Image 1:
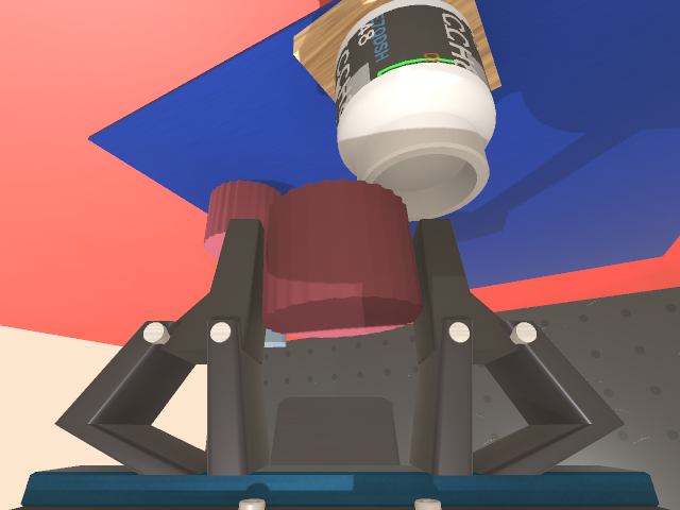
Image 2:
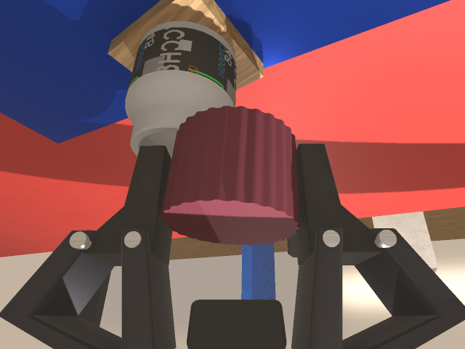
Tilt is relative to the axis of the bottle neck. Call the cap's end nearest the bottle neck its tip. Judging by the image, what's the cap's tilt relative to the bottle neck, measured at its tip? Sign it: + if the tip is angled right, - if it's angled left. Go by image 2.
2°

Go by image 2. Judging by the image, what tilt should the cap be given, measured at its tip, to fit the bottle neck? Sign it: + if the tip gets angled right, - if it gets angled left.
-2°

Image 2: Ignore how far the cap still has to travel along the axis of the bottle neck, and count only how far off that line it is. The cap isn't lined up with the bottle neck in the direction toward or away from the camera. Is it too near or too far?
Too near

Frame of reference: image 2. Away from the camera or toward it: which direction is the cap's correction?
Away from the camera.

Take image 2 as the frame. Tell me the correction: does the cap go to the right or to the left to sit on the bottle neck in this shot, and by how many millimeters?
To the left, 23 millimeters

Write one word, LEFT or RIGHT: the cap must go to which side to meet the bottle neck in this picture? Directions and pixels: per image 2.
LEFT

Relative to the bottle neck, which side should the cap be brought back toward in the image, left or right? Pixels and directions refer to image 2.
Left
